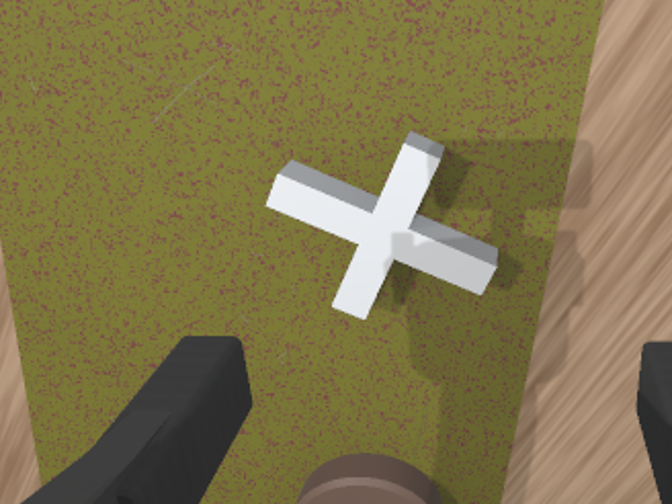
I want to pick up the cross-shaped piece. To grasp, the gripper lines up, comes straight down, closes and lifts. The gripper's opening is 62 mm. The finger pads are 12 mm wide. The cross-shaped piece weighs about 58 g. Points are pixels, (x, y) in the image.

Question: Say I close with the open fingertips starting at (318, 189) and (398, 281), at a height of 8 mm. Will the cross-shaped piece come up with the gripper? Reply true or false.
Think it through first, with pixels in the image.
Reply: Way in: a finger hits the cross-shaped piece at (300, 182).
Answer: false
